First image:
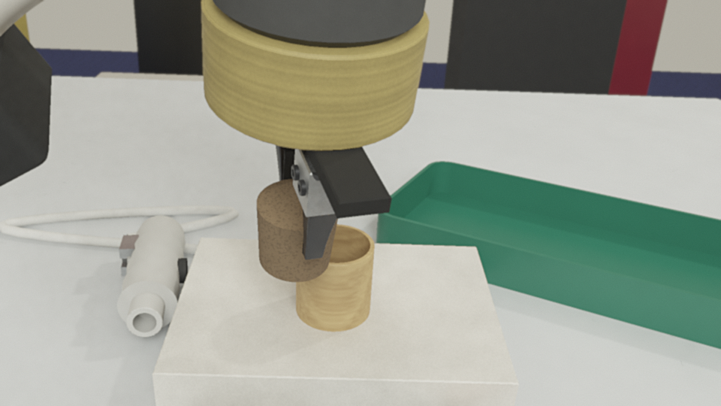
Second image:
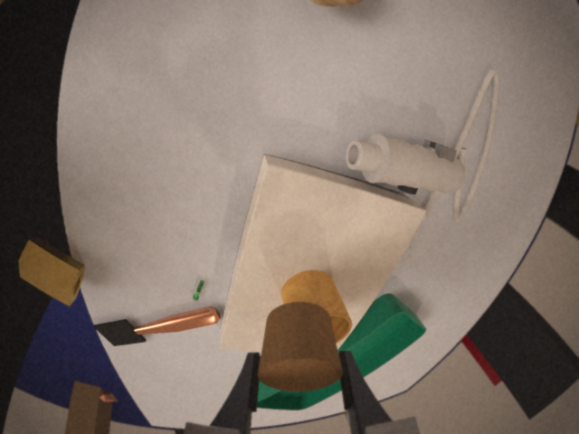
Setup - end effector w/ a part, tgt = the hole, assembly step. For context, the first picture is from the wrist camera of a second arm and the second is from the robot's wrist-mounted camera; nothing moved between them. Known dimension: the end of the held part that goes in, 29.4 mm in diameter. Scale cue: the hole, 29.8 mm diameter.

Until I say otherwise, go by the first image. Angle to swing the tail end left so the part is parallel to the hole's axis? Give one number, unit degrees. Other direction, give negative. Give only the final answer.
3
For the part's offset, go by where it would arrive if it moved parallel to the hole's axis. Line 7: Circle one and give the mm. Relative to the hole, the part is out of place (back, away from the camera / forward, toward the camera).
Forward, toward the camera, 20.1 mm
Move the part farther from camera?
Yes
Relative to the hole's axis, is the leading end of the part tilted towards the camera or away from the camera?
Away
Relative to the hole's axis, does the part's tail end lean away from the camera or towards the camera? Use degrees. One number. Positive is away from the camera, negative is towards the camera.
-9
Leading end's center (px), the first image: (294, 257)
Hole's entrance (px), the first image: (335, 243)
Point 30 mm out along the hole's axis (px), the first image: (338, 180)
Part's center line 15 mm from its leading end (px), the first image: (296, 228)
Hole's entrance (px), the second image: (322, 334)
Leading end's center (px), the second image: (298, 322)
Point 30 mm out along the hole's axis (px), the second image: (339, 383)
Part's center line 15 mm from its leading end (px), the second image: (299, 351)
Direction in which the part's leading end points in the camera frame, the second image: [0.00, -0.48, 0.88]
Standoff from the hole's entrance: 5.8 mm
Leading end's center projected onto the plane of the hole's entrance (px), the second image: (296, 312)
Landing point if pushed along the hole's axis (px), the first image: (294, 269)
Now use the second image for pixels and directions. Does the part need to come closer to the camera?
No.
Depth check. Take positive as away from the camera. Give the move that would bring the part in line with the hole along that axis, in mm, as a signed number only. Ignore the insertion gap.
+24.4
